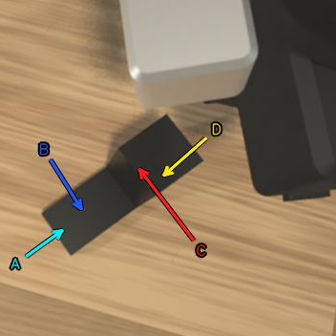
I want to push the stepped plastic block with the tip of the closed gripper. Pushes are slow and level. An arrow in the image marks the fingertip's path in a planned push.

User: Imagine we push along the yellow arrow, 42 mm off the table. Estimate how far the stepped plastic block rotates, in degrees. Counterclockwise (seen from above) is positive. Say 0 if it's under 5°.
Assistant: -29
